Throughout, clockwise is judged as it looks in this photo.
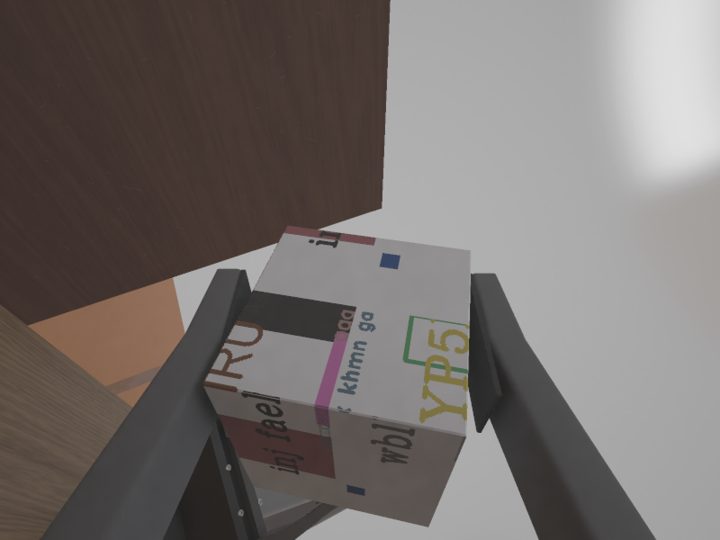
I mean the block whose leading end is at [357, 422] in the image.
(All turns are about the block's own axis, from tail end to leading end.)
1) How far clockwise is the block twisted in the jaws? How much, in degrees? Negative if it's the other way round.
11

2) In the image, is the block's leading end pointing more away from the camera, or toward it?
away
